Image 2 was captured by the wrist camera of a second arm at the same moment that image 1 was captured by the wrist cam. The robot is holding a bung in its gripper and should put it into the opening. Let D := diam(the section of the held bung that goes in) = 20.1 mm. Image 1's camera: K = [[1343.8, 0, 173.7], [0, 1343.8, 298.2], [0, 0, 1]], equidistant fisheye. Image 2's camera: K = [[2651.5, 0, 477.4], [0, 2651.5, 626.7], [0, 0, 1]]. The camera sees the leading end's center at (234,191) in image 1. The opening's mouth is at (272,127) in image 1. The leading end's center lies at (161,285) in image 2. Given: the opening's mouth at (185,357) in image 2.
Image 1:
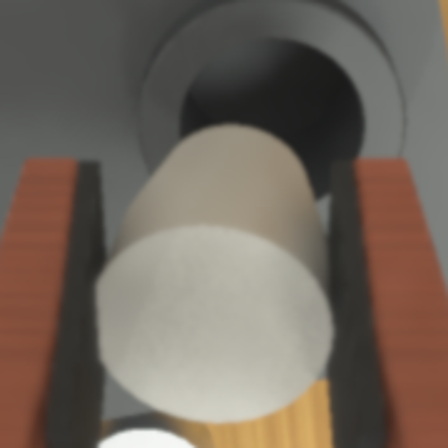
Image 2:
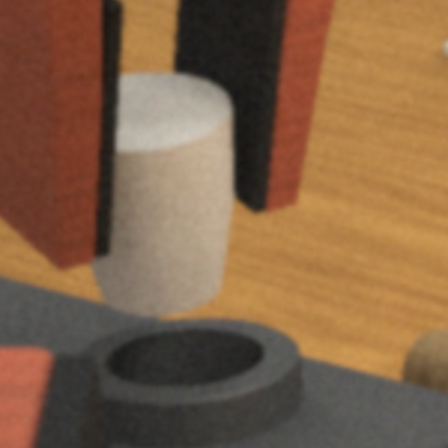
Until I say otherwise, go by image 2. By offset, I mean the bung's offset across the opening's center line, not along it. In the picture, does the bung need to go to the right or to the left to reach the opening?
It needs to go to the right.

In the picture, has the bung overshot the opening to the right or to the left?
It has overshot to the left.

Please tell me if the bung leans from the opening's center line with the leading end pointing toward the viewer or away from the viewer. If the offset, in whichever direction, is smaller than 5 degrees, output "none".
Away

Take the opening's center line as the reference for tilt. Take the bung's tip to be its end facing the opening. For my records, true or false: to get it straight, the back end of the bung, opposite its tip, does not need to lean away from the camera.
False

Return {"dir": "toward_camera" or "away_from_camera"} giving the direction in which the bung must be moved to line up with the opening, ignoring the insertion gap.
{"dir": "away_from_camera"}
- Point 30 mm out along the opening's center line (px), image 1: (285,244)
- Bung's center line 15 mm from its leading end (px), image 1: (220,273)
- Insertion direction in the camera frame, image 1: [0.03, -0.46, 0.89]
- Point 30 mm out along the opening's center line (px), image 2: (164,129)
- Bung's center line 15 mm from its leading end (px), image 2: (148,177)
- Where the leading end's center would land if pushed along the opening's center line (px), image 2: (169,371)
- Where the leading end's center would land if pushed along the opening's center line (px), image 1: (232,150)
